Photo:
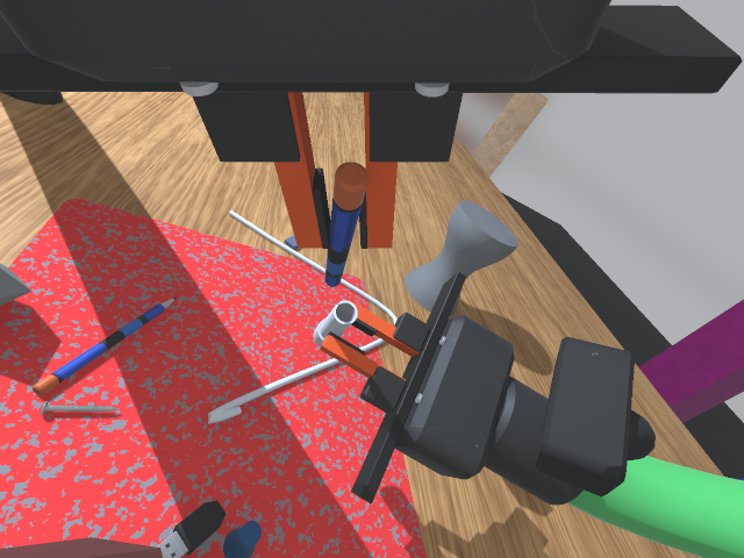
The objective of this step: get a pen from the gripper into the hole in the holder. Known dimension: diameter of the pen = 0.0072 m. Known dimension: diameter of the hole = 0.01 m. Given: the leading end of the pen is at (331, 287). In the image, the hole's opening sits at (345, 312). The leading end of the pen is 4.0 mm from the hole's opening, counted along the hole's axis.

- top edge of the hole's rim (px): (346, 302)
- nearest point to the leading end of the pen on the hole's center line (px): (347, 310)

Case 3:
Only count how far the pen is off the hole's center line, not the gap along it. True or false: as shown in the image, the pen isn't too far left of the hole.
False

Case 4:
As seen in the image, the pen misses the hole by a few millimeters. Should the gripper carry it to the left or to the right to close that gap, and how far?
To the right, 9 mm
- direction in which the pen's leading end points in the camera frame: [-0.16, 0.25, 0.95]
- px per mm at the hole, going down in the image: 1.9

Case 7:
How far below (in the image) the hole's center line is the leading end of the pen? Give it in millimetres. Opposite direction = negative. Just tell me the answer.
-11
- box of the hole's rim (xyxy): [335, 302, 355, 322]
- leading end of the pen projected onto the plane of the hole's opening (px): (329, 289)

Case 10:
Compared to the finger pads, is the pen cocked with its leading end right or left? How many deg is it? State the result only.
left, 8.9°

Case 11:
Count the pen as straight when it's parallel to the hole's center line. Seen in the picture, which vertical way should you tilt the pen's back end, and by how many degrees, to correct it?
Up, 8.4°

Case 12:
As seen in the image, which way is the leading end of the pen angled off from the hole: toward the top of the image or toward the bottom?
top

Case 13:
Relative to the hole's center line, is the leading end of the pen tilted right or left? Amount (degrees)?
right, 9.0°

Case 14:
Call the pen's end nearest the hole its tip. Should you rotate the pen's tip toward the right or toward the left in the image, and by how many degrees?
Toward the left, 9.0°
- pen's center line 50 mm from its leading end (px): (337, 256)
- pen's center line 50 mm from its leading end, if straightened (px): (359, 241)
